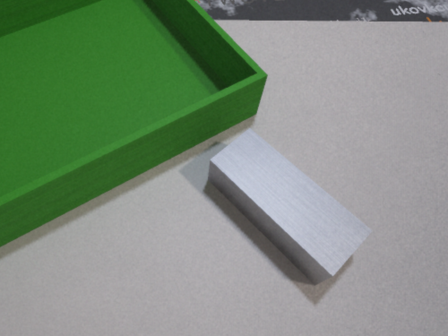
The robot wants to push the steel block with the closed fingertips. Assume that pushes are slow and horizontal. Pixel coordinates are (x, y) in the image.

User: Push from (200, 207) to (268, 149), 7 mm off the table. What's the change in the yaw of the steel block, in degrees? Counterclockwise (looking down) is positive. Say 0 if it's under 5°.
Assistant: -54
